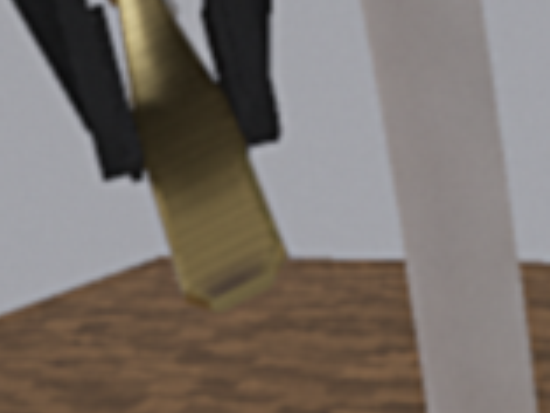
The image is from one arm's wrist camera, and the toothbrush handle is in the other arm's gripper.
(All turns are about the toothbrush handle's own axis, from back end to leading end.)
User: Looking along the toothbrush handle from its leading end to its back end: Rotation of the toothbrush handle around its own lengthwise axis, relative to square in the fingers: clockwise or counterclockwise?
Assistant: Counterclockwise
